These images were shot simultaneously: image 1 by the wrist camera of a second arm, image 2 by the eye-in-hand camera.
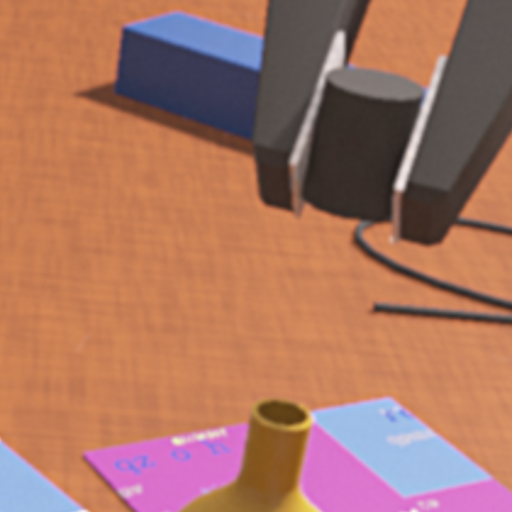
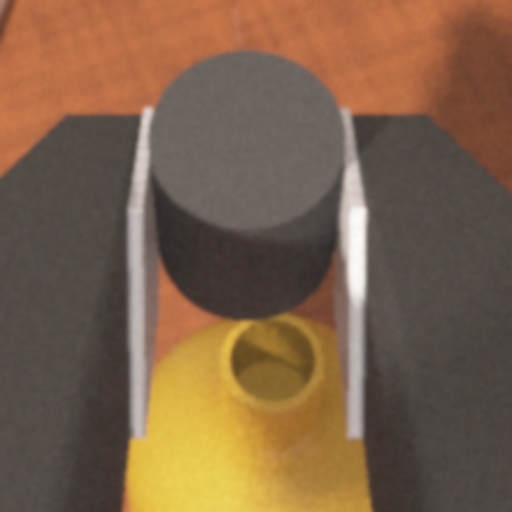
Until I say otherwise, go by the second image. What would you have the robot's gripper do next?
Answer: Move the held item 2.8 mm right and 3.2 mm farther from the camera. Then slide it straight on.
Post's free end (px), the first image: [282, 413]
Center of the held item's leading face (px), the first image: [347, 203]
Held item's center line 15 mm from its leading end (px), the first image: [370, 105]
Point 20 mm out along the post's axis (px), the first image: [305, 299]
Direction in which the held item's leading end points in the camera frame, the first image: [-0.12, 0.85, 0.51]
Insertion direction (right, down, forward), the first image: [-0.11, 0.85, 0.52]
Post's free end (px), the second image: [272, 360]
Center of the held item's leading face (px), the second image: [246, 237]
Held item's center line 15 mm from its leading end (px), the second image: [246, 157]
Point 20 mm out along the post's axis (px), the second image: [278, 278]
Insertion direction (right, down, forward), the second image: [-0.01, 0.55, 0.84]
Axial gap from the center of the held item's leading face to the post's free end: 35.4 mm
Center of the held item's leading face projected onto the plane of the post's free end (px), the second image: [241, 390]
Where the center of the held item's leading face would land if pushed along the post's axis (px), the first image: [304, 410]
